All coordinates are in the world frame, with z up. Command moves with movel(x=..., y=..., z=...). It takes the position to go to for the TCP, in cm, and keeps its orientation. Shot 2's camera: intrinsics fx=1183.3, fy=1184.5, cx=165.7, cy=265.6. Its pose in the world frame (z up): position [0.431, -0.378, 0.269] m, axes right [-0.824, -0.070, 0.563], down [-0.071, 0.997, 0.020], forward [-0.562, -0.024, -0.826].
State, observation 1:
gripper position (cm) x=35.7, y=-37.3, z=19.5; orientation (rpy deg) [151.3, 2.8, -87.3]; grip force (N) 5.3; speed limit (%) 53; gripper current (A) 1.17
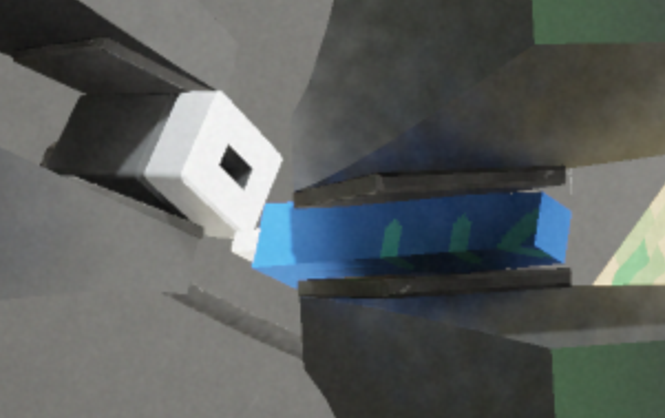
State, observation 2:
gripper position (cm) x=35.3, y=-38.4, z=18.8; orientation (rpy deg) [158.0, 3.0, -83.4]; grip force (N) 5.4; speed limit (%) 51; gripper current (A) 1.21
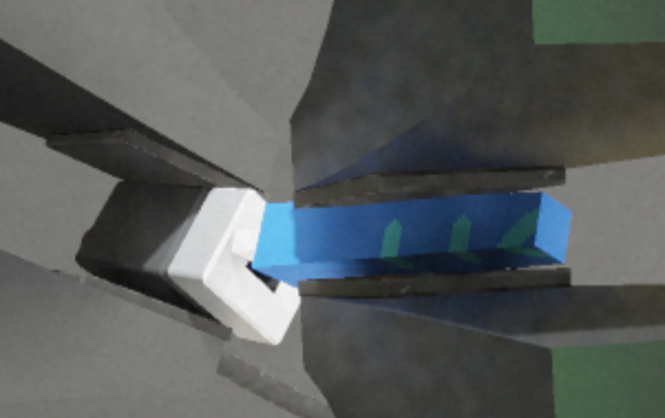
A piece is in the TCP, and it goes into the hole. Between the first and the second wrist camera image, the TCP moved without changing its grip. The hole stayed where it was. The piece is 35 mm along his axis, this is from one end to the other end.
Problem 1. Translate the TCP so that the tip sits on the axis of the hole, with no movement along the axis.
movel(x=34.9, y=-38.2, z=18.7)
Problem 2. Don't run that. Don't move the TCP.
movel(x=35.3, y=-38.4, z=18.8)
